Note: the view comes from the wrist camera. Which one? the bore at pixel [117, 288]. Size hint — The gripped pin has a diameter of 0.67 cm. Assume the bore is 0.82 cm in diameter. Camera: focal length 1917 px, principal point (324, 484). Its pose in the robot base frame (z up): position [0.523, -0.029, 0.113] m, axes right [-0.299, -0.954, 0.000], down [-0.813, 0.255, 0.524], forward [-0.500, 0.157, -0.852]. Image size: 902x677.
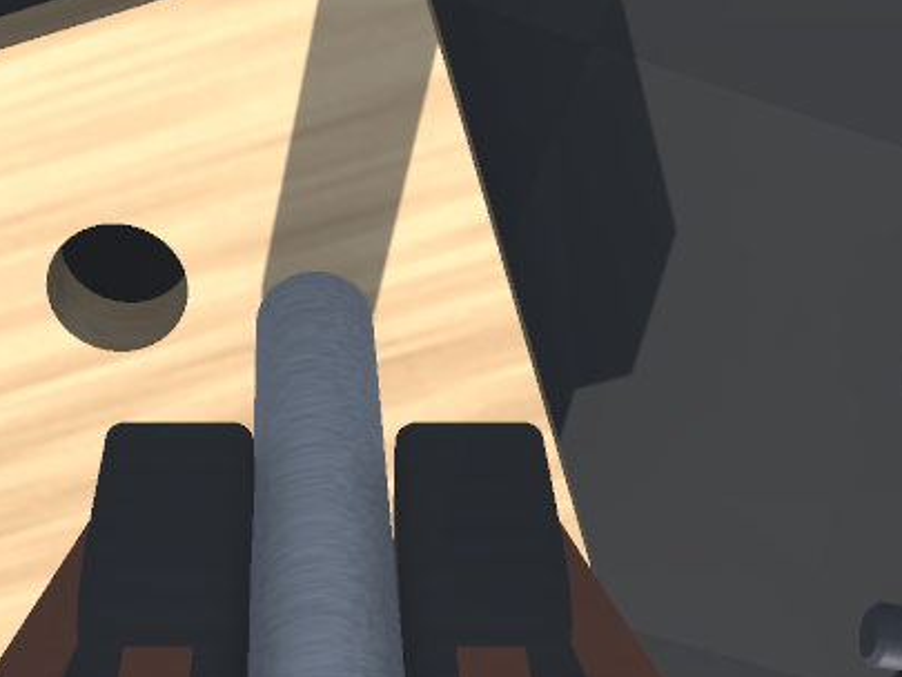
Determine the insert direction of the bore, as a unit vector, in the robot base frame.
[0.00, 0.00, -1.00]

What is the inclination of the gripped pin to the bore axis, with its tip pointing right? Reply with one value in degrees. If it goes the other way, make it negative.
-1

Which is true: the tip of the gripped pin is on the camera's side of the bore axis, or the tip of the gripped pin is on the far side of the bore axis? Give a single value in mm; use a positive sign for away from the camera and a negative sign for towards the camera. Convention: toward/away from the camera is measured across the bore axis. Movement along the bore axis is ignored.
0

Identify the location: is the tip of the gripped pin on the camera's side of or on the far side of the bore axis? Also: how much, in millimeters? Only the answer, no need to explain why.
0 mm

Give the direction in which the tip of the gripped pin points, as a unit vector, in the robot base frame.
[0.02, 0.02, -1.00]

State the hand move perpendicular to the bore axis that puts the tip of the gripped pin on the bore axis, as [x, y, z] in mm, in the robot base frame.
[5.1, 10.2, 0.0]

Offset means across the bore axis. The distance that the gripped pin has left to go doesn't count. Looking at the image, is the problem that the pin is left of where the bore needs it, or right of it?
It's right of it.

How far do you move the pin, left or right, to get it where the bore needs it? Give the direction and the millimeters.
11 mm left

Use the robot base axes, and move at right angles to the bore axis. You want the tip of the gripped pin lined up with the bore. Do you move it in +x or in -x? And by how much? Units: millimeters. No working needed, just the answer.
5 mm +x

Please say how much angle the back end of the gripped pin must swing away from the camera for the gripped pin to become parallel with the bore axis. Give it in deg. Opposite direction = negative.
-1

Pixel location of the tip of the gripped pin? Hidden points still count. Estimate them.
(314, 318)

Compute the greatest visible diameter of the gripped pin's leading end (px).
91

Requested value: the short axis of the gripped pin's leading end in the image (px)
81

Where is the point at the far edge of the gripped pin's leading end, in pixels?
(308, 358)

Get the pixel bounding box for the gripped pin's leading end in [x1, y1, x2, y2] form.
[269, 278, 359, 358]

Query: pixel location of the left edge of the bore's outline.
(46, 280)

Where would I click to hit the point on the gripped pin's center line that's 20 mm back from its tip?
(320, 507)

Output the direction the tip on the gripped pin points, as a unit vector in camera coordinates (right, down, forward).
[-0.02, -0.53, 0.84]

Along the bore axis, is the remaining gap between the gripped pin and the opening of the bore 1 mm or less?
yes

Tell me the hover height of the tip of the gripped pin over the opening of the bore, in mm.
0

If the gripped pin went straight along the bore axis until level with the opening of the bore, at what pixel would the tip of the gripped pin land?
(314, 317)

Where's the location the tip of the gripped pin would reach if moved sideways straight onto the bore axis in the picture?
(116, 290)

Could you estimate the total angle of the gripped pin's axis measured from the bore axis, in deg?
1
